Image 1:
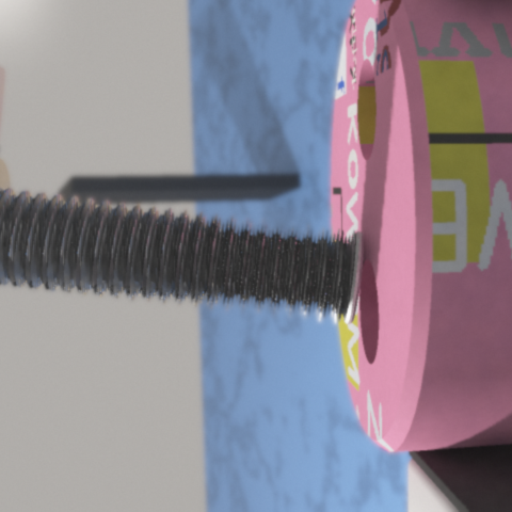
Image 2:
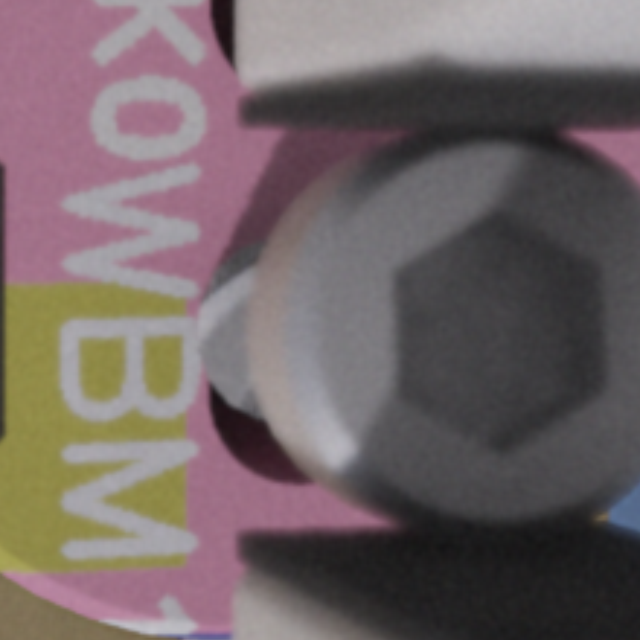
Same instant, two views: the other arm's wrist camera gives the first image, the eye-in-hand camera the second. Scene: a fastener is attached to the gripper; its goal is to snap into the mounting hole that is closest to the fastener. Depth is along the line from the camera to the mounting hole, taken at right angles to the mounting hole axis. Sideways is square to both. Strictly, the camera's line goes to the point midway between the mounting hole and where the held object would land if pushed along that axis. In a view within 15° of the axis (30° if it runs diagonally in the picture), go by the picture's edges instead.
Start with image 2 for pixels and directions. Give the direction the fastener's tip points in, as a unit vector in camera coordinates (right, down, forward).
[-0.14, 0.07, 0.99]

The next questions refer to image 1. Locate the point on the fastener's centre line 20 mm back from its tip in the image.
(196, 258)

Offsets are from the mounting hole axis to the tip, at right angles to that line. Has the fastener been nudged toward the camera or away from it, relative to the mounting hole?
Away from it

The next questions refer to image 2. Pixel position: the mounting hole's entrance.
(302, 388)

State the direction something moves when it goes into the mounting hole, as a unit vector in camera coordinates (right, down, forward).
[-0.24, -0.07, 0.97]

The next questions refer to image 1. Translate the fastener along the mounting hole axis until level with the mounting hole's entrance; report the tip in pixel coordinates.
(366, 277)

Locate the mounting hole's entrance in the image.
(368, 311)

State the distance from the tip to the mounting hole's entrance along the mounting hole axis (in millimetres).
1.1

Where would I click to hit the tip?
(357, 277)

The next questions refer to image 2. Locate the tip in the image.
(284, 330)

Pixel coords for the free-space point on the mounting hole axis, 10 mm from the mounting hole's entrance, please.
(347, 414)

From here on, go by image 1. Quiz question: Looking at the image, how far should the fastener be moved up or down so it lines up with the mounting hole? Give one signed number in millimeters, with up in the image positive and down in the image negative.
-4.1 mm

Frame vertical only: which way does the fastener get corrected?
Toward the bottom

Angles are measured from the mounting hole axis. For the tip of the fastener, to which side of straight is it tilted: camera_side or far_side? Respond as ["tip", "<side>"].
["tip", "camera_side"]

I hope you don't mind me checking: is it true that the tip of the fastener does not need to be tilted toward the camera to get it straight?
Yes

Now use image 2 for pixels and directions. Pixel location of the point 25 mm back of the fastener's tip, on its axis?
(359, 330)

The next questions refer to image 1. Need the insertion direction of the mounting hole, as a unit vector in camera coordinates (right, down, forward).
[0.98, 0.00, 0.21]

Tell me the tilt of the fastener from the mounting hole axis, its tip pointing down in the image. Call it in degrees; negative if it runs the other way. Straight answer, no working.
9

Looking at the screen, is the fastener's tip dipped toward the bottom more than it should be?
Yes

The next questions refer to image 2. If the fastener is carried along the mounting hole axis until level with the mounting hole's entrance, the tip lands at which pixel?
(279, 327)

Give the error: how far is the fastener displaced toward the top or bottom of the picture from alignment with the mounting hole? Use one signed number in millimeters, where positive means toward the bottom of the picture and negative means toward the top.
-2.7 mm

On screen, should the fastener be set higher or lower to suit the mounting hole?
lower

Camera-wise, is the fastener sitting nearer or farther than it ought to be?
nearer

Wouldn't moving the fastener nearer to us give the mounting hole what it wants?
No

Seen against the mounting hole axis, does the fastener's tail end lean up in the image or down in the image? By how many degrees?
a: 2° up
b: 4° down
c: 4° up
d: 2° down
c

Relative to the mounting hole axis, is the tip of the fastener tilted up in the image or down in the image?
down
